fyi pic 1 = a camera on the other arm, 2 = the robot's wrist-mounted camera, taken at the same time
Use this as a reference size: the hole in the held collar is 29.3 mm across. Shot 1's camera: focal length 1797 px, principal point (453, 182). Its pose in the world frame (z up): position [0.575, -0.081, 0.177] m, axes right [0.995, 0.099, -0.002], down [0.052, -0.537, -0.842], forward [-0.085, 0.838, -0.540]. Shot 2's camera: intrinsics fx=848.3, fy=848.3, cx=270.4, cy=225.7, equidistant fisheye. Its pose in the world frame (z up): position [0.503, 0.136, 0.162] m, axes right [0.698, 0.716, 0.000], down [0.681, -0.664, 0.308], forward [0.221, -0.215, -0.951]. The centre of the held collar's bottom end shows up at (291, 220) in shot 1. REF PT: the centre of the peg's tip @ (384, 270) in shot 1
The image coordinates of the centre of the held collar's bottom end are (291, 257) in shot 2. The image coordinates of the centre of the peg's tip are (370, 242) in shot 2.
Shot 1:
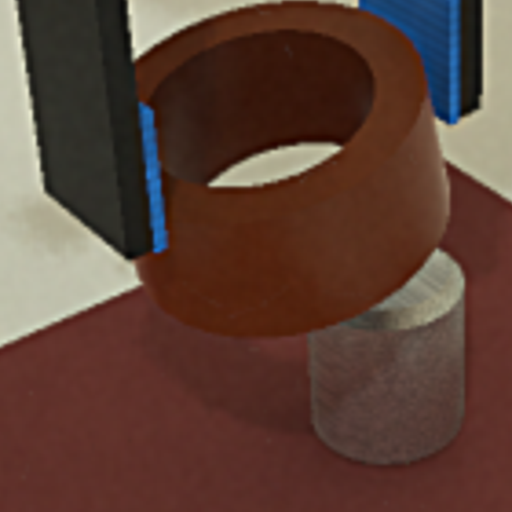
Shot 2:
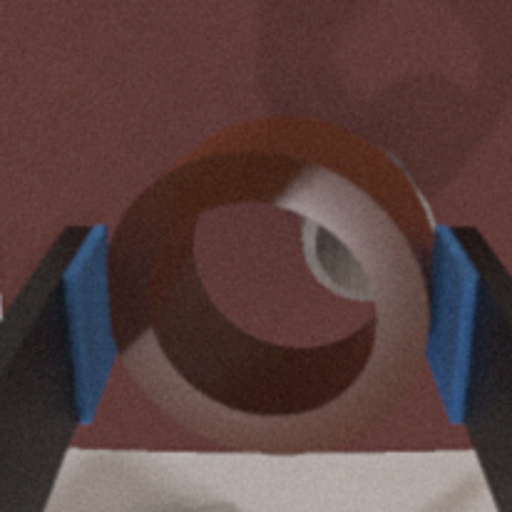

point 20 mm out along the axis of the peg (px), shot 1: (380, 145)
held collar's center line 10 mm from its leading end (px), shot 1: (274, 163)
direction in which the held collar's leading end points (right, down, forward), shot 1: [0.15, 0.73, 0.67]
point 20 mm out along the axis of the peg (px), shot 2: (387, 290)
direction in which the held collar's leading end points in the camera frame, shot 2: [0.22, -0.33, 0.92]
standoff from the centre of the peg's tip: 12.9 mm
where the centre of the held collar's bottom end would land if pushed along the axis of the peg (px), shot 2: (289, 229)
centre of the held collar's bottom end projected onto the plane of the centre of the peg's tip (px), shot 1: (296, 300)
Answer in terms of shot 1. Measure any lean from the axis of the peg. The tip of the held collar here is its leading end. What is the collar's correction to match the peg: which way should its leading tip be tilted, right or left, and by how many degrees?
Left, 9 degrees
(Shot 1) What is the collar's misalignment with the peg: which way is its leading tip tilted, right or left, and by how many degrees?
Right, 9 degrees
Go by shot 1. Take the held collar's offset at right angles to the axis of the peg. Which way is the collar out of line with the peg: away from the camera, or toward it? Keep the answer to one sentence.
It is out of line toward the camera.
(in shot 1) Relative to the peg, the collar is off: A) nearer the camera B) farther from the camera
A
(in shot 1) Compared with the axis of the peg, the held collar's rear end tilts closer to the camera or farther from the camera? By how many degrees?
9° closer
